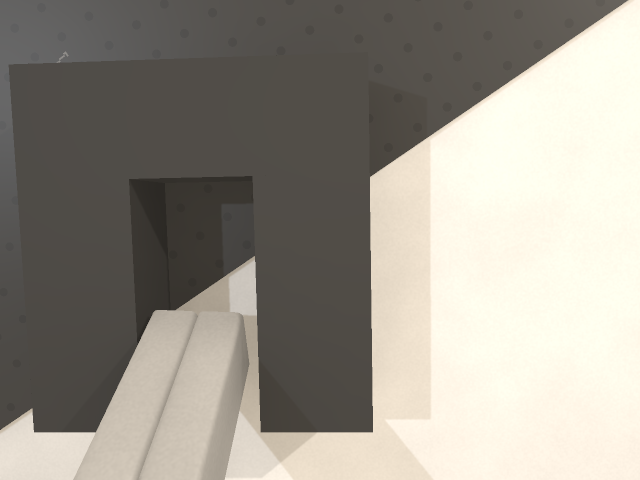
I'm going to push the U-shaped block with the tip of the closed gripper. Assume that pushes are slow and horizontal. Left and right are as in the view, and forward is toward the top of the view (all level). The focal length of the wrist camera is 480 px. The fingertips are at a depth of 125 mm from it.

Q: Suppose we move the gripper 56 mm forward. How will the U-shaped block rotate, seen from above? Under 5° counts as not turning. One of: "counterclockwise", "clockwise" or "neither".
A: neither

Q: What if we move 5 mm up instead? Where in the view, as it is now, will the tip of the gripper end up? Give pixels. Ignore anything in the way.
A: (197, 344)

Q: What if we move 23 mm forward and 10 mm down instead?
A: (210, 246)

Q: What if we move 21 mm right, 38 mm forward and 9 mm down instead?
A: (285, 193)

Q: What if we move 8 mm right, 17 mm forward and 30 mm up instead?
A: (201, 294)
